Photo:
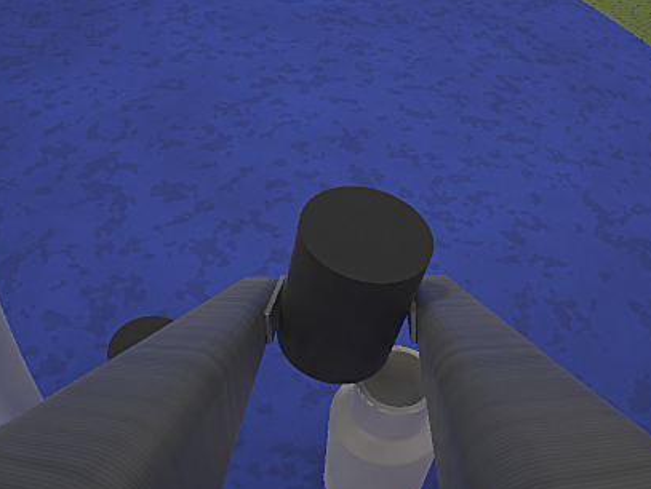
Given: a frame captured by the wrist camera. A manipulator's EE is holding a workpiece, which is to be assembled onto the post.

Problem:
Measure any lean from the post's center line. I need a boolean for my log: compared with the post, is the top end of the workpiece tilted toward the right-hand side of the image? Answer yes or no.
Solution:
yes
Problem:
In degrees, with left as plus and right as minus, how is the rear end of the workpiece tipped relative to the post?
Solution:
-8°
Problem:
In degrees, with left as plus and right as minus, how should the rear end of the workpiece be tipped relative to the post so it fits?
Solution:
+8°
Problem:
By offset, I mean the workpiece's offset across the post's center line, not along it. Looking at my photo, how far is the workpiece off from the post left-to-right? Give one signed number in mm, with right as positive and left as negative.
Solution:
-12 mm
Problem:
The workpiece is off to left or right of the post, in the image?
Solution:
Left
